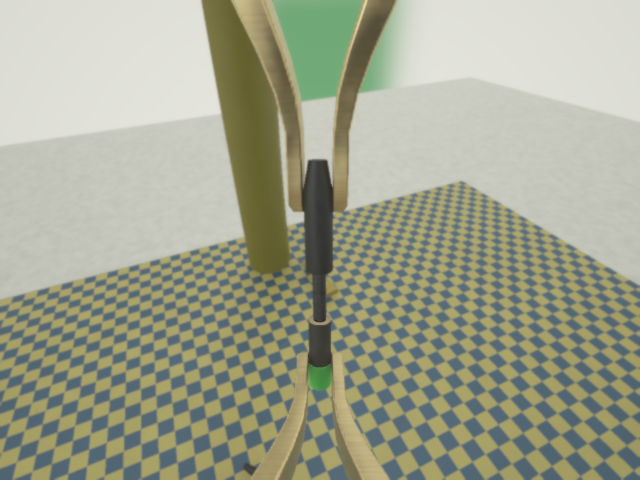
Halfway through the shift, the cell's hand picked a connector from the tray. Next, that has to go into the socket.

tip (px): (319, 318)
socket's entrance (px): (319, 319)
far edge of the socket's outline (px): (319, 315)
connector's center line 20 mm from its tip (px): (318, 246)
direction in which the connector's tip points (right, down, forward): [0.01, 0.95, 0.32]
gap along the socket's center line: 7.9 mm
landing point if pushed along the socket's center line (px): (319, 344)
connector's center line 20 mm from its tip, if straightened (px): (319, 246)

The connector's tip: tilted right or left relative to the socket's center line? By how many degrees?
0 degrees

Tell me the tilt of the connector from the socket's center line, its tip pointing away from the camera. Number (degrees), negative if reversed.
0

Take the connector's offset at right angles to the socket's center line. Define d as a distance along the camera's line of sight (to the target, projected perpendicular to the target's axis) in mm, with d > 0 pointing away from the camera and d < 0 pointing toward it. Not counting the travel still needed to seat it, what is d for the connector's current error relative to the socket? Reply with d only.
-12.8
